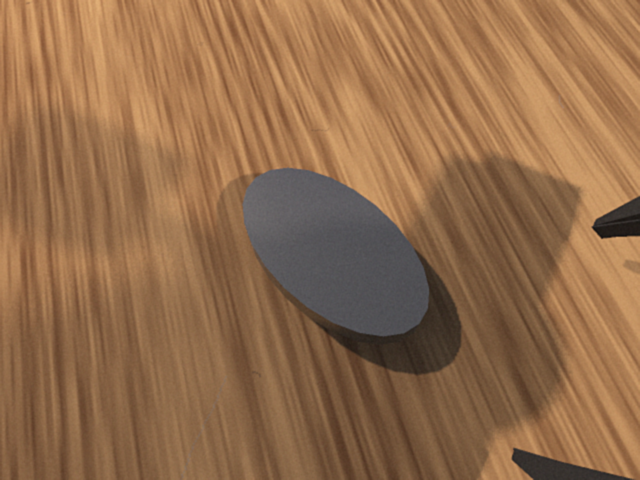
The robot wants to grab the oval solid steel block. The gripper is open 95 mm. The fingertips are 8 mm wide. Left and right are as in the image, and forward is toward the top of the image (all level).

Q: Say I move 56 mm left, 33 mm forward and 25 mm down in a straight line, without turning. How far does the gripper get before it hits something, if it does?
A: About 28 mm
